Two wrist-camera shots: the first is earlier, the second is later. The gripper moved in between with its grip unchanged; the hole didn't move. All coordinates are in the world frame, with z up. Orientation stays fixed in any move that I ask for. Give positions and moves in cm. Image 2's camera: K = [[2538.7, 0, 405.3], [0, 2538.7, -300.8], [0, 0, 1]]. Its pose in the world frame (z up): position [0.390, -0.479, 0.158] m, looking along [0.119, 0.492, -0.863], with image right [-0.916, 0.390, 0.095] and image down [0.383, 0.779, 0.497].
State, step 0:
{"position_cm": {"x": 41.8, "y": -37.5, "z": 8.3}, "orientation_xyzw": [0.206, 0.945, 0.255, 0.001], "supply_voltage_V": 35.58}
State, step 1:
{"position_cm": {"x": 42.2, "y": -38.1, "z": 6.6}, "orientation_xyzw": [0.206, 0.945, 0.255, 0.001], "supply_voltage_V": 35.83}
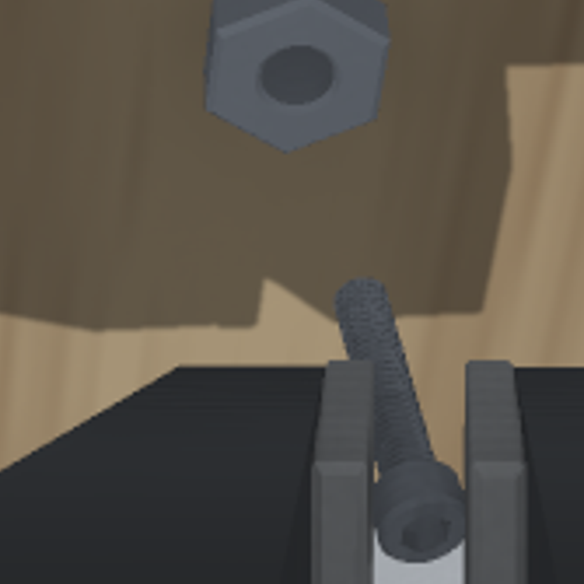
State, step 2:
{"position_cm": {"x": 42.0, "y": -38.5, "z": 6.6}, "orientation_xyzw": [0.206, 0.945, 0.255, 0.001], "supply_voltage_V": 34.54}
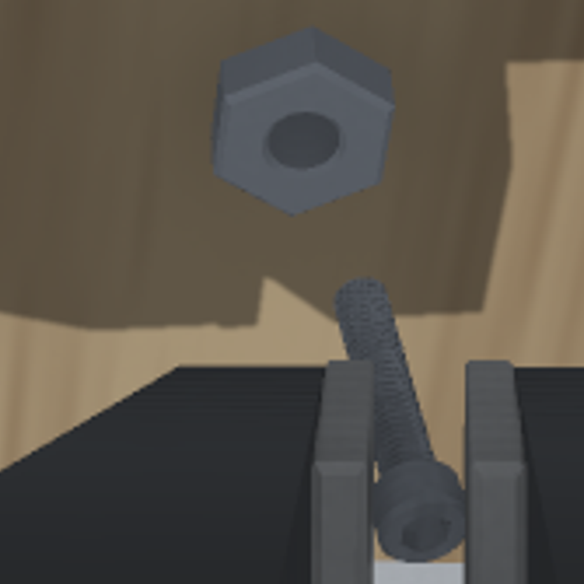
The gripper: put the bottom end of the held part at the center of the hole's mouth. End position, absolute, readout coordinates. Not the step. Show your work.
Now at {"x": 42.0, "y": -38.5, "z": 6.6}
Move by {"x": 0.1, "y": -0.4, "z": -0.9}
x: 42.0 + 0.1 = 42.1
y: -38.5 - 0.4 = -38.9
z: 6.6 - 0.9 = 5.7
Answer: {"x": 42.1, "y": -38.9, "z": 5.7}
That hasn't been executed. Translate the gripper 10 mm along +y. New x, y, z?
{"x": 42.0, "y": -37.5, "z": 6.6}
